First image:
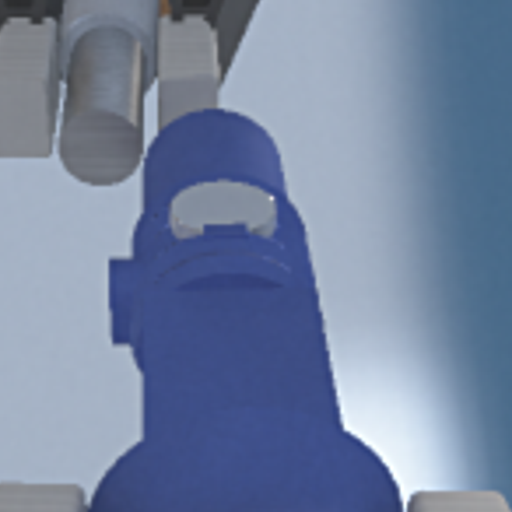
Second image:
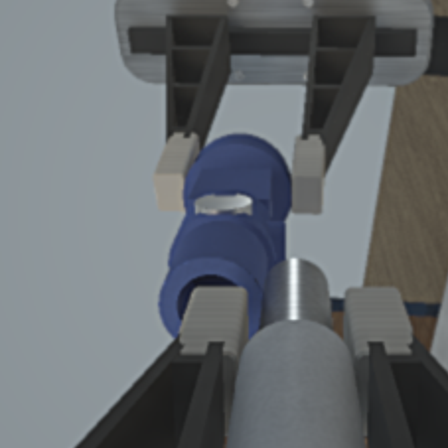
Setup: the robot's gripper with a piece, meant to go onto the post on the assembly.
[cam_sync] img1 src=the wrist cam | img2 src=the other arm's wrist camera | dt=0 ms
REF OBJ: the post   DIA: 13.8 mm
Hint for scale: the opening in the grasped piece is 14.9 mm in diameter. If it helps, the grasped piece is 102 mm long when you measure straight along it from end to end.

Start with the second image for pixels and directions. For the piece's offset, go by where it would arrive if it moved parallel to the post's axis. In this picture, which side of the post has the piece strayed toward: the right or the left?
It has strayed toward the left.

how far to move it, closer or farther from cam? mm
closer, 7 mm
